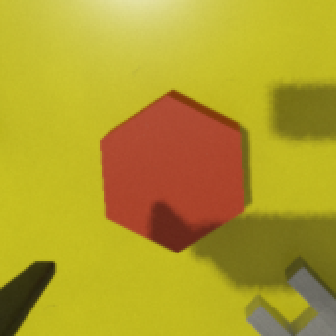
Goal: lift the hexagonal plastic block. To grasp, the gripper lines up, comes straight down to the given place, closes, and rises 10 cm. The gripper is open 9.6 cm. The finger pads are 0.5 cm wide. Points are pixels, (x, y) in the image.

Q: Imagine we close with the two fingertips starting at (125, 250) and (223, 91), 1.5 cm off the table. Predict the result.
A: It's held firmly, and lifts cleanly.
